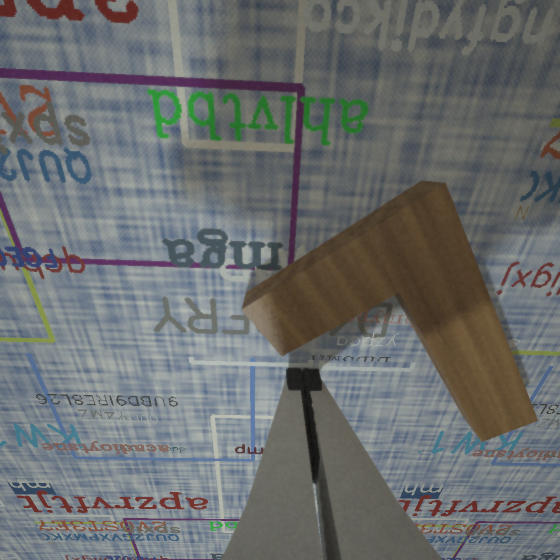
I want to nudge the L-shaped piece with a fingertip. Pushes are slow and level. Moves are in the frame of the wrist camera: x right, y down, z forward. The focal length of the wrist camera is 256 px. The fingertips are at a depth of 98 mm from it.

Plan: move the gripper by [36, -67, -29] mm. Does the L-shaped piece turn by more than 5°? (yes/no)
yes

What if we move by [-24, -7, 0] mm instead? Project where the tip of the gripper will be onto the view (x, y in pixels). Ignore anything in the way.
[238, 362]

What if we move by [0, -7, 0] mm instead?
[301, 361]
